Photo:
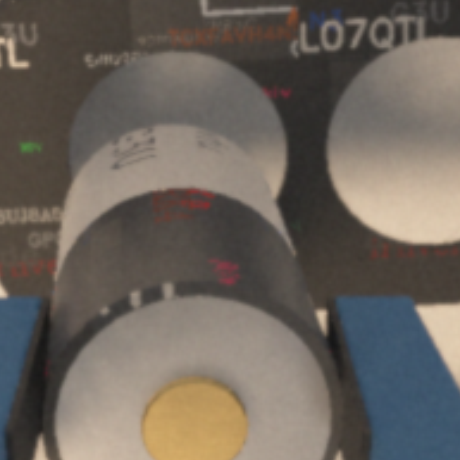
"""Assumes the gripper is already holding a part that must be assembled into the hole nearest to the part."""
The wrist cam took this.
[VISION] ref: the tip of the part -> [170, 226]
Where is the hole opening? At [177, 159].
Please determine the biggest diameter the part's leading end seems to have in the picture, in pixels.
214 px

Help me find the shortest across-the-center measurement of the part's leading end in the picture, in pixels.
199 px

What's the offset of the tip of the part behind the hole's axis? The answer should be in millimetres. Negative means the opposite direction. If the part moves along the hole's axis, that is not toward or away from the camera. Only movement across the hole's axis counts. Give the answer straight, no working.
10

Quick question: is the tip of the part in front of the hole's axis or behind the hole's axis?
behind

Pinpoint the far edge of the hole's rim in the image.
[173, 261]

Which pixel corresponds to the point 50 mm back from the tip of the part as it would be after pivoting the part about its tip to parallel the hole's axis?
[164, 377]

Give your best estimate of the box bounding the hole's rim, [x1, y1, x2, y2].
[67, 52, 286, 261]

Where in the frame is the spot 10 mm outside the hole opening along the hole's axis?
[176, 180]

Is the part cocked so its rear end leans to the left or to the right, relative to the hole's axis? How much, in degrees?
right, 3 deg

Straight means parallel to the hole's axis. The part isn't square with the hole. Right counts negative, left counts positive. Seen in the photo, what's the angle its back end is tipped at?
-3°

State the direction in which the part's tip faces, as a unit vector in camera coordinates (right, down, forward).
[-0.06, -0.31, 0.95]

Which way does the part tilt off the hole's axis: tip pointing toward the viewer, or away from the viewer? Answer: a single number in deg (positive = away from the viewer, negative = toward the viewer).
0
